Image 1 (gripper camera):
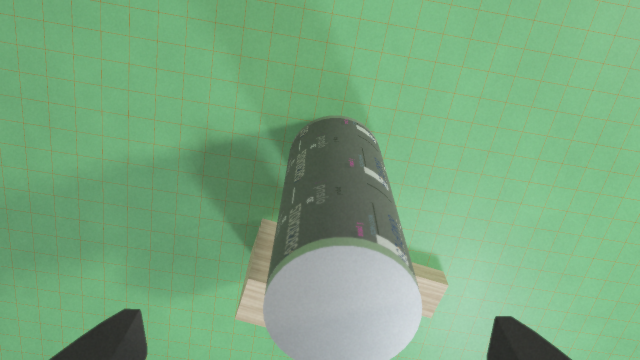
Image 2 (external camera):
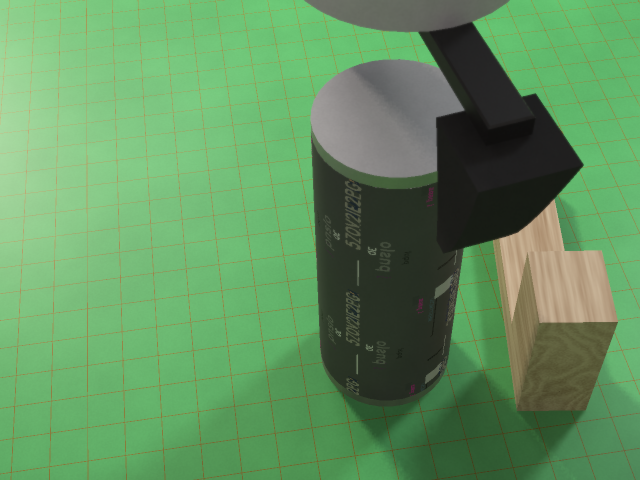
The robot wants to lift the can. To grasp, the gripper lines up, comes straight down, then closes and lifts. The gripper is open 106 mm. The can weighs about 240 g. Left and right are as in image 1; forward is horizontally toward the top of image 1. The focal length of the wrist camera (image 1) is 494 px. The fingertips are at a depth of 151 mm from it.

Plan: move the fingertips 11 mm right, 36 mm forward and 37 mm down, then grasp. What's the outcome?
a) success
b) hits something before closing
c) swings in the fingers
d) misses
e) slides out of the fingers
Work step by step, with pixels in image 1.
Open fingertips: [197, 174] and [505, 180]
Their height above the table: 110 mm
Way in: clear.
Between the pads: nothing. They close 4 mm to the side of it.
Answer: d

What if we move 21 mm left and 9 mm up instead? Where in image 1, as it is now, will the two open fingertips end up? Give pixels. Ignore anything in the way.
[63, 351] and [428, 359]

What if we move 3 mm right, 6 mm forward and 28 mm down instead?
[177, 261] and [476, 267]
